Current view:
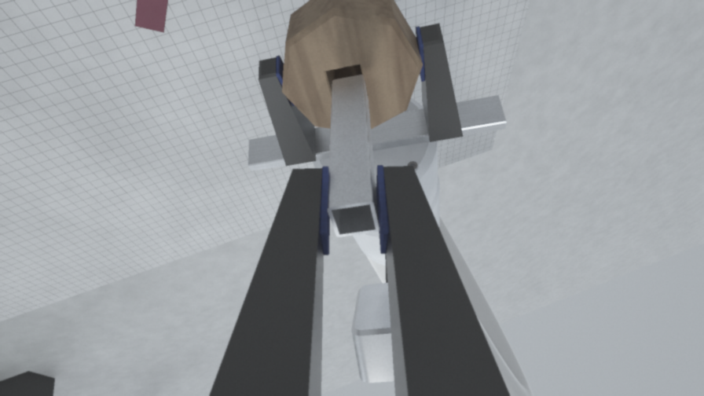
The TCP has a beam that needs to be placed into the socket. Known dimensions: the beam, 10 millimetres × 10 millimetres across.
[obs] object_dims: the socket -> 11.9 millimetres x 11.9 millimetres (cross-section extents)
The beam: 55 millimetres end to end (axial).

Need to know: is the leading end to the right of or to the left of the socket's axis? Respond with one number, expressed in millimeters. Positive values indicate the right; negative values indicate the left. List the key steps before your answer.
Leading end at [350, 91], socket at [346, 83]
Gap along the axis ≈ 10.4 mm
Pushed straight in, it lands at [350, 73]
Its miss has a component of 3.8 px to the right
Scale that way ≈ 2.95 px/mm
Offset = 3.8 / 2.95 = 1.3 mm
=> +1.3
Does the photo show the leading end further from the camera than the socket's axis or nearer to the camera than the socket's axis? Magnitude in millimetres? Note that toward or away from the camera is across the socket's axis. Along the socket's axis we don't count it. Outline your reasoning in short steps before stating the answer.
Leading end at [350, 91], socket at [346, 83]
Gap along the axis ≈ 10.4 mm
Pushed straight in, it lands at [350, 73]
Its miss has a component of 10.0 px nearer to the camera
Scale that way ≈ 2.59 px/mm
Offset = 10.0 / 2.59 = 3.9 mm
=> nearer, 3.9 mm
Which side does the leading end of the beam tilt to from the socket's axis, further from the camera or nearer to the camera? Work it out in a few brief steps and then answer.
Leading end at [350, 91]
50 mm back along its center line: [353, 204]
If it were straight, that would be at [353, 214]
The difference has a component of 10.3 px nearer to the camera
At about 2.73 px/mm, that's 10.3 / 2.73 = 3.8 mm
Its rear end leans asin(3.8 / 50) = 4° that way, so its leading end points further from the camera
=> further
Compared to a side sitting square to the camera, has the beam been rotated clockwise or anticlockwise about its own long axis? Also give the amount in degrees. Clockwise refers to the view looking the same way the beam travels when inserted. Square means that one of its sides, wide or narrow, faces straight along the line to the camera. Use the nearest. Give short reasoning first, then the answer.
Across its leading end, its midline runs from [335, 94] to [366, 88]
Square to the camera, that would run from [334, 91] to [366, 91]
So it's rolled about 10° anticlockwise
=> anticlockwise, 10°
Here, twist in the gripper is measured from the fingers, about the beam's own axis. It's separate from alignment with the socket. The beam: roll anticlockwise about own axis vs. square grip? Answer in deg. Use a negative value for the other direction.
+10
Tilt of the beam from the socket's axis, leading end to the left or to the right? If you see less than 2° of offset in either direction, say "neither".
neither
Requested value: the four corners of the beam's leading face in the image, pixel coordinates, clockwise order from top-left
[331, 80], [363, 74], [368, 102], [338, 107]
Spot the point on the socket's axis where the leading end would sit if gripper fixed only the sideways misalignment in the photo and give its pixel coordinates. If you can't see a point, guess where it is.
[346, 101]
